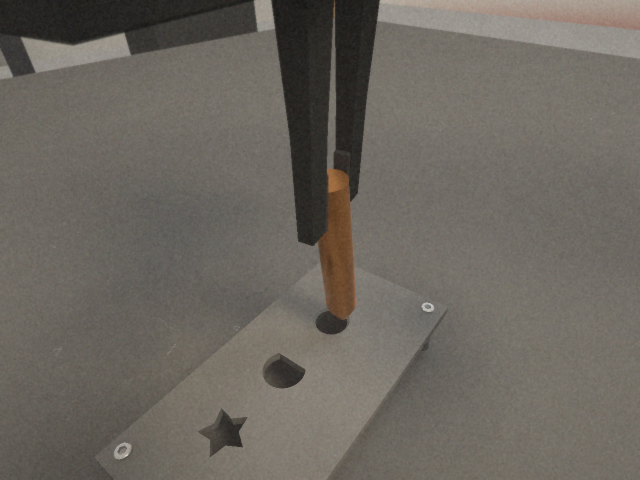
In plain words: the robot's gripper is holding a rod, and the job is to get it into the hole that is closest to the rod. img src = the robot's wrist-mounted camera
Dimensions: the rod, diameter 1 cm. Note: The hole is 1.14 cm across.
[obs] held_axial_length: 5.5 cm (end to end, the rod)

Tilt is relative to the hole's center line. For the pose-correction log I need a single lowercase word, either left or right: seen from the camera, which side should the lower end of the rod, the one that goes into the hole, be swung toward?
left
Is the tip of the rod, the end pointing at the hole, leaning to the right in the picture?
Yes
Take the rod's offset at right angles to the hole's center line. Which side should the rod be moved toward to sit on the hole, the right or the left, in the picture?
left
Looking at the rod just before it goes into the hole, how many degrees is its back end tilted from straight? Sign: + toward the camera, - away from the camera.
+7°
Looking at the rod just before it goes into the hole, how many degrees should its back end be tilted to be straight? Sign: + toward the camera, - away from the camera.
-7°
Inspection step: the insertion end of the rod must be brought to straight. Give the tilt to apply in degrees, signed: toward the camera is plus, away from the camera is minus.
7°
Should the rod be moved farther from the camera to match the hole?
Yes
